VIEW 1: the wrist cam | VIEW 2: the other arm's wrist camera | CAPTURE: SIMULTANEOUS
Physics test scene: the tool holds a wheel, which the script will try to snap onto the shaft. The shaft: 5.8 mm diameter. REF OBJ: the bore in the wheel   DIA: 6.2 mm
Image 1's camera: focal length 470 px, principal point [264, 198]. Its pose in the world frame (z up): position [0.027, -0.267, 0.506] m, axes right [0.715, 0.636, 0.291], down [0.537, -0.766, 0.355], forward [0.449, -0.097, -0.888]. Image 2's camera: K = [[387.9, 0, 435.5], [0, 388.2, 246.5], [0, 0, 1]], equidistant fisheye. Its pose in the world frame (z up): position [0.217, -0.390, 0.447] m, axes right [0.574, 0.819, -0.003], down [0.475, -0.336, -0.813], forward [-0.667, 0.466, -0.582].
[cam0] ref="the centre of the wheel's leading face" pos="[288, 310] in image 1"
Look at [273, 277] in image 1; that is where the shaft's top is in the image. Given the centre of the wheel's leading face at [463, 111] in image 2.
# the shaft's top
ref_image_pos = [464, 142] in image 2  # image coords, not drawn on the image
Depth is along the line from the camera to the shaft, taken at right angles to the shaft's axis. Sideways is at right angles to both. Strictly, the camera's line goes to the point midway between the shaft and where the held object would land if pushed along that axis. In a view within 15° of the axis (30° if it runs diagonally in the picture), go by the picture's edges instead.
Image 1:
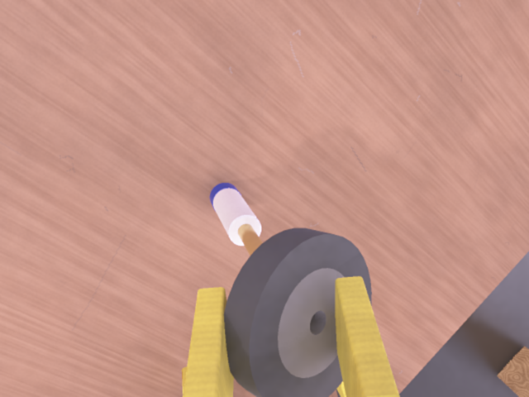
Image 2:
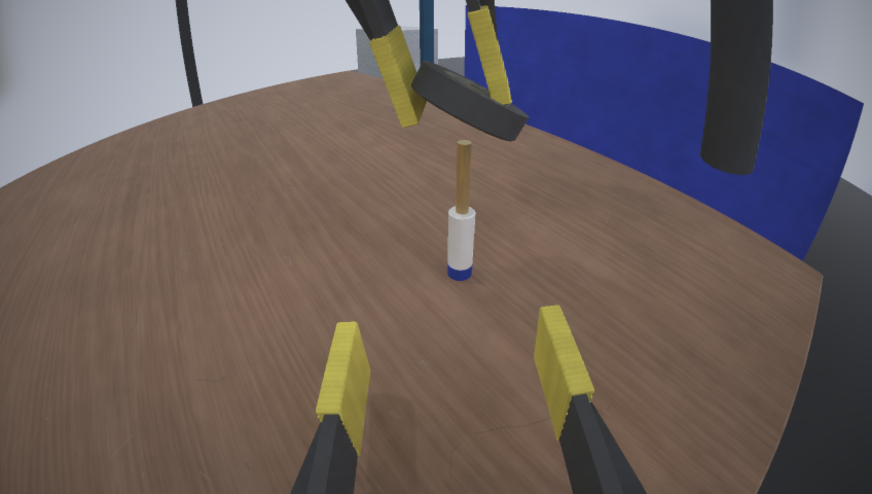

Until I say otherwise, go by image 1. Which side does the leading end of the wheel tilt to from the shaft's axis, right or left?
Left
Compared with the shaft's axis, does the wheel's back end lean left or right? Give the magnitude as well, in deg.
27° right
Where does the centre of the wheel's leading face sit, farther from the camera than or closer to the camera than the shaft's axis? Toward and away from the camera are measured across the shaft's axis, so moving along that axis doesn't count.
Farther
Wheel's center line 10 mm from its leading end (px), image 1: [315, 321]
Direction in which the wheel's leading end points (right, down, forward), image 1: [-0.67, -0.11, 0.74]
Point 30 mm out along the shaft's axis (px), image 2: [466, 68]
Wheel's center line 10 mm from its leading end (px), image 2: [476, 89]
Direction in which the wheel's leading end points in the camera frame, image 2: [-0.45, 0.76, 0.47]
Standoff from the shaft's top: 13.5 mm
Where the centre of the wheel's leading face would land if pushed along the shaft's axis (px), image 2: [462, 144]
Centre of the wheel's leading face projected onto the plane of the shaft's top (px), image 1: [272, 284]
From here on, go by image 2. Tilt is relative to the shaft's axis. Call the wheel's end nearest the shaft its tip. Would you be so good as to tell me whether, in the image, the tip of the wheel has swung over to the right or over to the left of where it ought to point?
It has swung 26° over to the left.
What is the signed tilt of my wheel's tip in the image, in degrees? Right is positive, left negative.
-26°
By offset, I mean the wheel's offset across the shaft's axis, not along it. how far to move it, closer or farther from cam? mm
farther, 2.3 mm
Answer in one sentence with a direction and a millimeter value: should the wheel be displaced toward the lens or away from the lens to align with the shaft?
It should be displaced 2.3 mm away from the lens.
